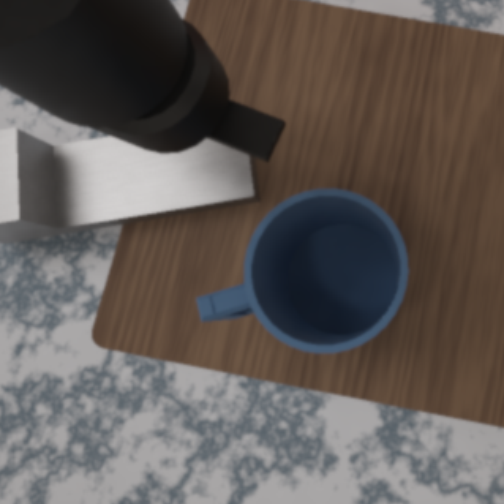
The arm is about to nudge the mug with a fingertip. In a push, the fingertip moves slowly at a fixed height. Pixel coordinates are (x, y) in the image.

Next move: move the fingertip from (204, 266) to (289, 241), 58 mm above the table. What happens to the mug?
It slides, and turns clockwise by about 25° (seen from above).
